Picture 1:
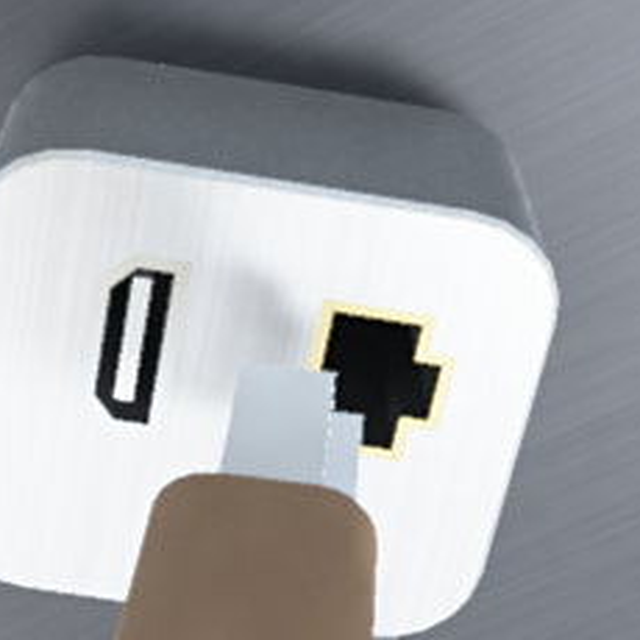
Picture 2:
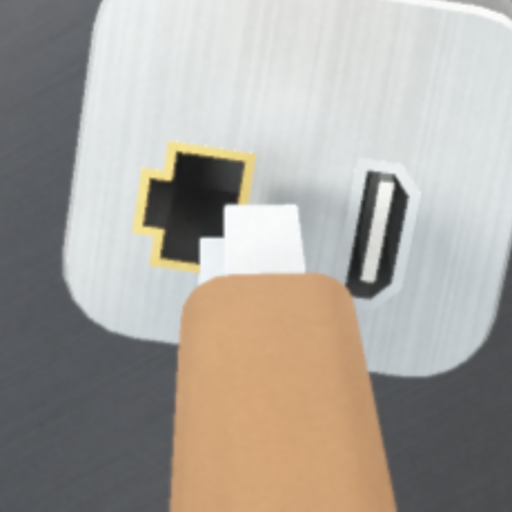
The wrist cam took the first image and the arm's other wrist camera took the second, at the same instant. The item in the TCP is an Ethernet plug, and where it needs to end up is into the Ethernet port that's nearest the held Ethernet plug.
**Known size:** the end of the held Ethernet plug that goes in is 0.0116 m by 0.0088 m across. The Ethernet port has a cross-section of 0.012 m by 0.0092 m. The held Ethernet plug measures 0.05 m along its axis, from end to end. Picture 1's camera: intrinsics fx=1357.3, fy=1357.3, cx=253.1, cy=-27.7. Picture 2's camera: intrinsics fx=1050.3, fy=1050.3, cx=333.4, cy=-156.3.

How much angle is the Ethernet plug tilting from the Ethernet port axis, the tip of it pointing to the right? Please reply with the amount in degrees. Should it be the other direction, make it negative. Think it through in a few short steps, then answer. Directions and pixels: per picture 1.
Tip at [283, 433]
10 mm back along its center line: [268, 533]
If it were straight, that would be at [283, 536]
The difference has a component of 15.1 px to the left
At about 15.4 px/mm, that's 15.1 / 15.4 = 1.0 mm
Its back end leans asin(1.0 / 10) = 6° that way, so its tip points to the right
Final answer: +6
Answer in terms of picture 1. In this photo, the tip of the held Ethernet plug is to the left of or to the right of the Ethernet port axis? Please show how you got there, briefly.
Tip at [283, 433], Ethernet port at [363, 382]
Gap along the axis ≈ 7.2 mm
Pushed straight in, it lands at [283, 370]
Its miss has a component of 79.1 px to the left
Scale that way ≈ 13.02 px/mm
Offset = 79.1 / 13.02 = 6.1 mm
Final answer: Left
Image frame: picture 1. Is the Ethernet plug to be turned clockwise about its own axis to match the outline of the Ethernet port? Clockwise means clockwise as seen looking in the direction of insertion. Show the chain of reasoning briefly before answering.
Across its tip, its midline runs from [223, 426] to [344, 440]
Matched to the Ethernet port, that would run from [223, 420] to [343, 446]
So it's rolled about 7° anticlockwise
Final answer: Yes
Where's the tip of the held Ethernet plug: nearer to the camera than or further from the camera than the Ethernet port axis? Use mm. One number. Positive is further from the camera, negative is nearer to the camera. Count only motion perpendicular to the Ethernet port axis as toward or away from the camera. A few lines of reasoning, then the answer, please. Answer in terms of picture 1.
Picture 1: tip at [283, 433], Ethernet port at [363, 382]
Picture 2: tip at [258, 260], Ethernet port at [202, 210]
Let g be the gap along the axis, d the offset away from picture 1's camera, and s the offset to the right in picture 1
s ≈ -6.1 mm
In picture 1 it looks 3.1 mm out along the axis: 0.61 g + 0.79 d + 0.04 s = 3.1
In picture 2 it looks 3.4 mm out along the axis: 0.51 g - 0.83 d + 0.23 s = 3.4
Solving: g = 7.2 mm, d = -1.3 mm
Final answer: -1.3
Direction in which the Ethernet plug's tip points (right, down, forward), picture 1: [0.12, -0.33, 0.94]
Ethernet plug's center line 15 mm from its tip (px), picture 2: [266, 369]
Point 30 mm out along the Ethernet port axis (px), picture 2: [155, 427]
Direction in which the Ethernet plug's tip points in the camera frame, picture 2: [-0.11, -0.20, 0.97]
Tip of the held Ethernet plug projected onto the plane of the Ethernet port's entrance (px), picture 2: [263, 219]
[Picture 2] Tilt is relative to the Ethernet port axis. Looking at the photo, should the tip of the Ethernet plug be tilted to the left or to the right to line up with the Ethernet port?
To the right.
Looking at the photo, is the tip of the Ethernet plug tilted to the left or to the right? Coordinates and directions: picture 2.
To the left.
